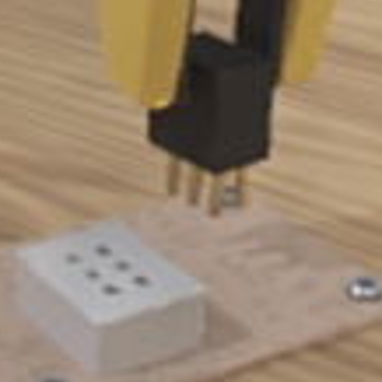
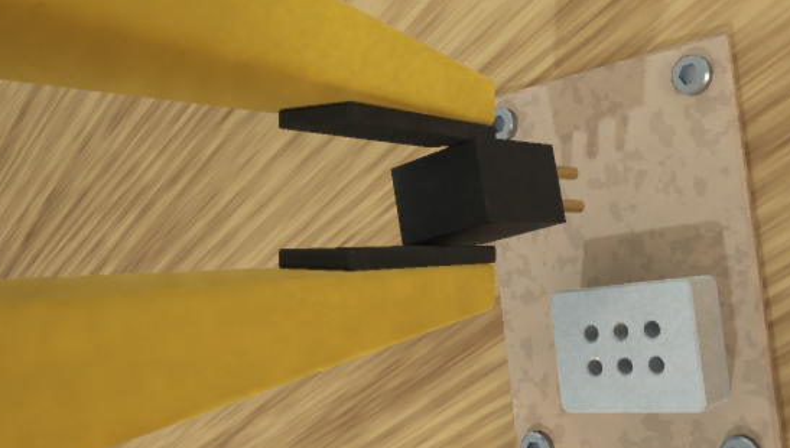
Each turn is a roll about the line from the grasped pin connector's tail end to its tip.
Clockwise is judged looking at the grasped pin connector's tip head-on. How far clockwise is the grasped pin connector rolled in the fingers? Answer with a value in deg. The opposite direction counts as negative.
12
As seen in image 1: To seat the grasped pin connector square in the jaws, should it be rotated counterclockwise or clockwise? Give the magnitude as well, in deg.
clockwise, 12°
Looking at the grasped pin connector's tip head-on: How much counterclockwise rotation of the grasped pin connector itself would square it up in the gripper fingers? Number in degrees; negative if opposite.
12
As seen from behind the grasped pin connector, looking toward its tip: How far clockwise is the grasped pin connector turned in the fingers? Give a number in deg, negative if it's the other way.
-12
